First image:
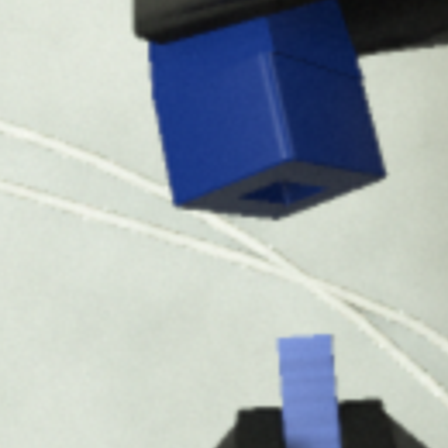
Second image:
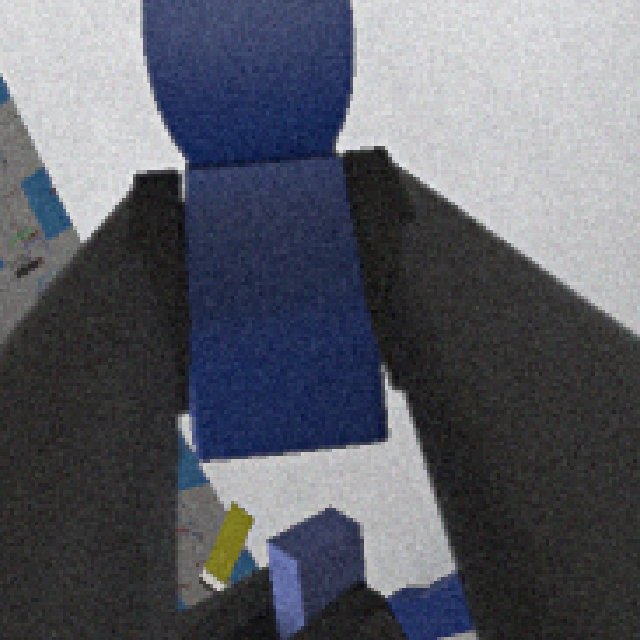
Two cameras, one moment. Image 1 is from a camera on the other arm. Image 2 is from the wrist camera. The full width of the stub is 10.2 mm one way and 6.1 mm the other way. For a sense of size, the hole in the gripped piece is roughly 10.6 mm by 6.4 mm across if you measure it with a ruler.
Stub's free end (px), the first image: (303, 336)
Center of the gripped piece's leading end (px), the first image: (283, 193)
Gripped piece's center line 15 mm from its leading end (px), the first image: (257, 75)
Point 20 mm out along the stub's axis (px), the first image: (290, 168)
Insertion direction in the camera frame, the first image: [0.08, 0.94, -0.34]
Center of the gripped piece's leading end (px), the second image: (289, 426)
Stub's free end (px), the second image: (314, 533)
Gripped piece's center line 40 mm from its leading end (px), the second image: (254, 101)
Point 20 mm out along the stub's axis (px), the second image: (300, 404)
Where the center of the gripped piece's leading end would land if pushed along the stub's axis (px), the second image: (301, 533)
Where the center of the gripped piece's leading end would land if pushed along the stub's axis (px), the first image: (295, 337)
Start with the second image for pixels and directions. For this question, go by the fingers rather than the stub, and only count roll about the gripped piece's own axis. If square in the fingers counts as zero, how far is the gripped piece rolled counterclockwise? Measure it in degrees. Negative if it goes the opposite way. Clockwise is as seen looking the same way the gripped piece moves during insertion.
0
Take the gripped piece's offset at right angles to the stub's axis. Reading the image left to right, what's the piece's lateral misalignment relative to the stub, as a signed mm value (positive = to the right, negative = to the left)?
-1.5 mm
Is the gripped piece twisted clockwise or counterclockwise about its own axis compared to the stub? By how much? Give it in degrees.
Clockwise, 34 degrees
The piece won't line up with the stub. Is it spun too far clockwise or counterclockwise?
It's spun 34° too far clockwise.
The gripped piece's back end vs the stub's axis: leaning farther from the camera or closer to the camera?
Farther
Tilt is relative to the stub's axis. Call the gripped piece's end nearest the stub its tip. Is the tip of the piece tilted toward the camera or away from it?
toward
